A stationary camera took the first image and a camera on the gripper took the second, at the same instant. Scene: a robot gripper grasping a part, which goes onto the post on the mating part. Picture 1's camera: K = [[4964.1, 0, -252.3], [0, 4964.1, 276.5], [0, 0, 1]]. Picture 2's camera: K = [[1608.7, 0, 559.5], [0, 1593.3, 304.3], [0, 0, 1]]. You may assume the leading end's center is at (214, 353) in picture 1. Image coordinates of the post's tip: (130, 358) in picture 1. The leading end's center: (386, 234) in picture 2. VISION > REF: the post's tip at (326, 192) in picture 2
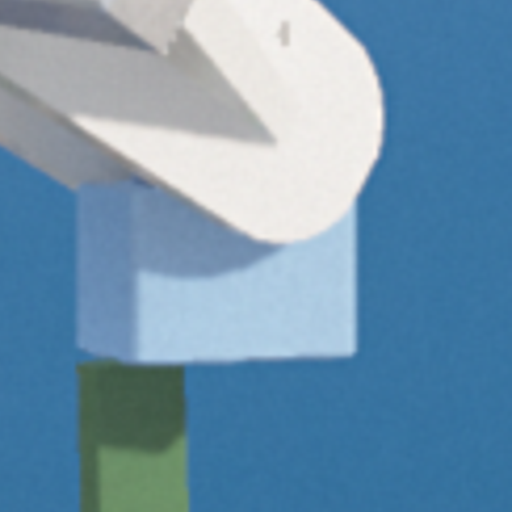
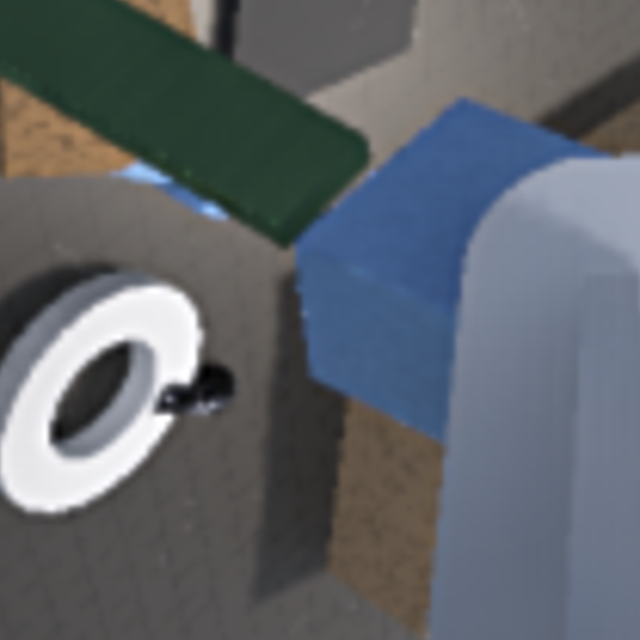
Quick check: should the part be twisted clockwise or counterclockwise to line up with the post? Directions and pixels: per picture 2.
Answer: counterclockwise

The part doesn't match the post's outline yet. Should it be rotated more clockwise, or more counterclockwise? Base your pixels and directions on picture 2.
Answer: It should be rotated more counterclockwise.

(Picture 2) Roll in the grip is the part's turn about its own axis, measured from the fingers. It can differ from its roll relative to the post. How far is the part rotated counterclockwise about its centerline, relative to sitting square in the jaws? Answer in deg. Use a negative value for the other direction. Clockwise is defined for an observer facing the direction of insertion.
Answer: -15

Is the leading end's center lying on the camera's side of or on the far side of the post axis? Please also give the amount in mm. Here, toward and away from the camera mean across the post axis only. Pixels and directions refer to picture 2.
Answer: Far side, 7.1 mm

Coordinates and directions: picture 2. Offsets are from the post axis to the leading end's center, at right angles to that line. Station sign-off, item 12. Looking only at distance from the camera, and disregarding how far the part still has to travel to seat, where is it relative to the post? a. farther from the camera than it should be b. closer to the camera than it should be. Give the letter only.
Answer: a

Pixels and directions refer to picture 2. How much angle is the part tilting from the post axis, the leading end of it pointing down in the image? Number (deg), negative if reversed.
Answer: 6
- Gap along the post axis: 1.1 mm
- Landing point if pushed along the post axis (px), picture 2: (373, 226)
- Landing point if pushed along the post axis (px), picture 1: (214, 367)

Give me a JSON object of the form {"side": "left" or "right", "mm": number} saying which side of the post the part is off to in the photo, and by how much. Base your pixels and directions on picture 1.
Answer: {"side": "right", "mm": 6.0}

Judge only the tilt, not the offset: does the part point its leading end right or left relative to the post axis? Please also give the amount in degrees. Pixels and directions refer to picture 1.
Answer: Left, 1°

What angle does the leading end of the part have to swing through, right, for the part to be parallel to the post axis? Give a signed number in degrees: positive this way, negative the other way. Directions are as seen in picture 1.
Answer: 1
